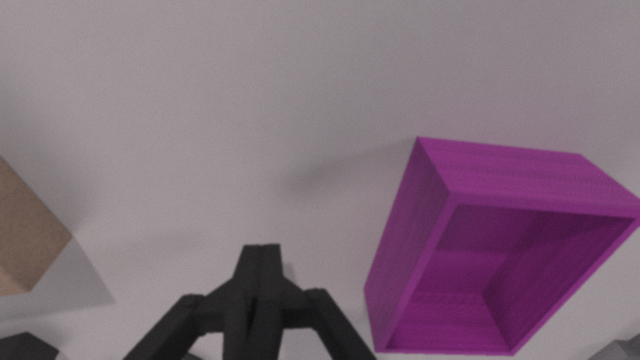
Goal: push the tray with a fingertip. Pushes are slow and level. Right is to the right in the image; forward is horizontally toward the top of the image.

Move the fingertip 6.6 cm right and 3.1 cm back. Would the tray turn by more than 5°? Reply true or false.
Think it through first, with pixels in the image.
The push goes from (263, 254) to (409, 292).
In the image, it goes mostly right.
The center of mass is at (466, 252). Projected to the push's height, it's at (474, 266).
The push's line passes below the center of mass.
Pushing right, below the center of mass, turns it counterclockwise.
Answer: true
